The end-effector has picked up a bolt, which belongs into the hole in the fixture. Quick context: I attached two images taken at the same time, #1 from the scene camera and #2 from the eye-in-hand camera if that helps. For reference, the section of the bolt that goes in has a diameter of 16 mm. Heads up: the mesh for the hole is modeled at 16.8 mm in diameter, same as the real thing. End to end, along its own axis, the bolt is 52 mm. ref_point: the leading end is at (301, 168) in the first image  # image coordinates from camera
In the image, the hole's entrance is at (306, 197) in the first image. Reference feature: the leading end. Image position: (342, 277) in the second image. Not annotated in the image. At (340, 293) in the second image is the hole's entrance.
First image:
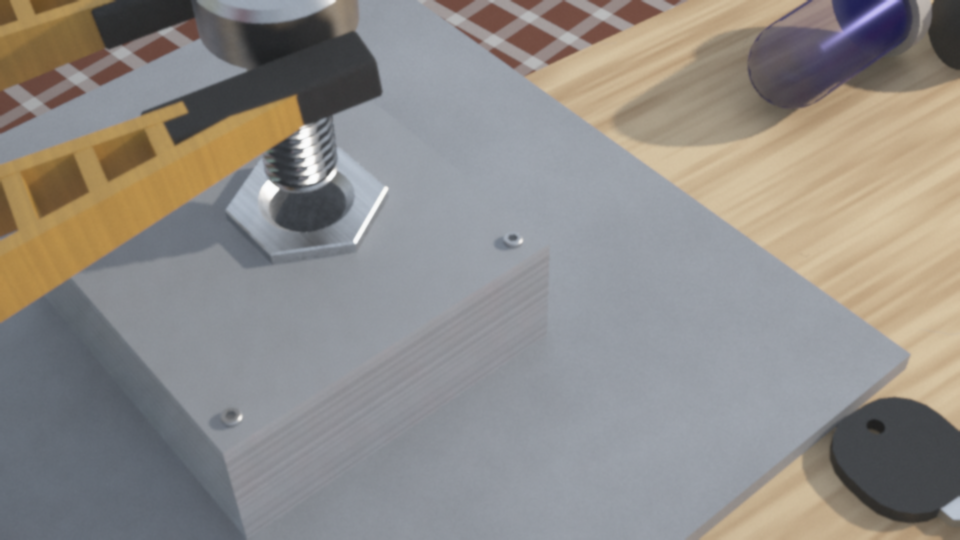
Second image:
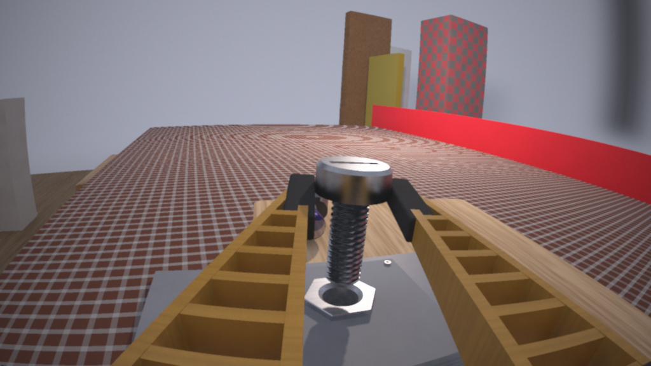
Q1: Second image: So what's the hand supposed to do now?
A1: It's lined up and straight, so slide it straight in.
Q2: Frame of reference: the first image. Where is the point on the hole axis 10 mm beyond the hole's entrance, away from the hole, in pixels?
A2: (300, 163)
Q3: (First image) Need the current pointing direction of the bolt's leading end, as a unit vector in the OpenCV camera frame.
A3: [0.01, 0.66, 0.75]
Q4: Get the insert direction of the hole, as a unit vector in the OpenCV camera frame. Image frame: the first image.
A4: [0.02, 0.68, 0.74]
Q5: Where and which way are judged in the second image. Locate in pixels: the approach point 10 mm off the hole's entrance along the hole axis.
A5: (342, 274)
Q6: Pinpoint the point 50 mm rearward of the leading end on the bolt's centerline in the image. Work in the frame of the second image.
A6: (354, 167)
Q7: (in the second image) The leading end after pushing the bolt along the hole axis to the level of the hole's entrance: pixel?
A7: (340, 293)
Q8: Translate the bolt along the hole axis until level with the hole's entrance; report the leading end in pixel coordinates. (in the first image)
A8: (306, 198)
